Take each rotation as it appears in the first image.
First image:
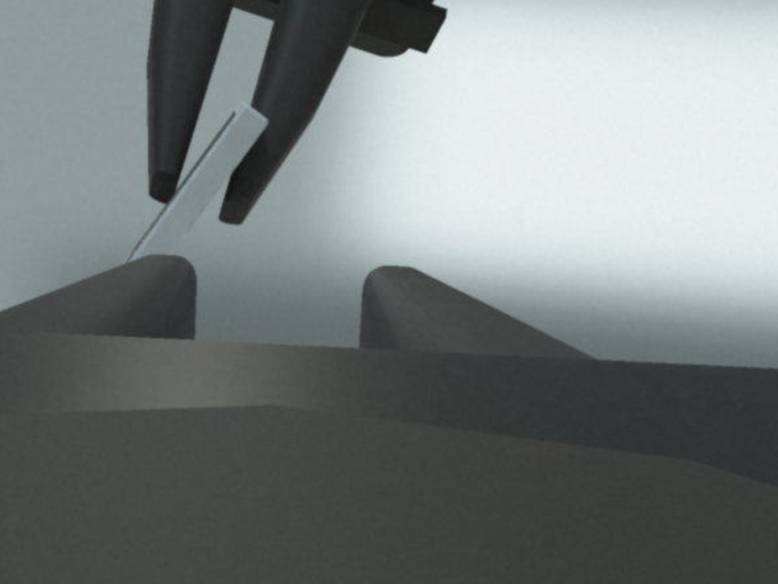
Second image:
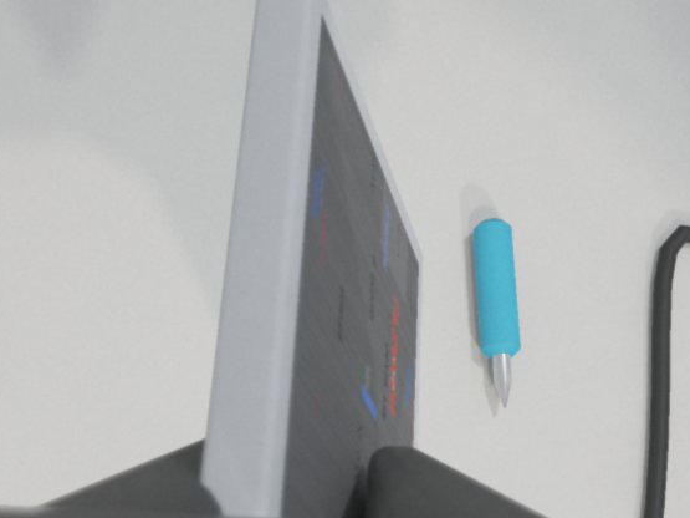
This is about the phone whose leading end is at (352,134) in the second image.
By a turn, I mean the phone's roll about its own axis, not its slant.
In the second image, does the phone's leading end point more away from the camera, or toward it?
away
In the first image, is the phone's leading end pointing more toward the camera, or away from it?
toward
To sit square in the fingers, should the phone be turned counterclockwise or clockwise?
counterclockwise
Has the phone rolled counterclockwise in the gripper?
no
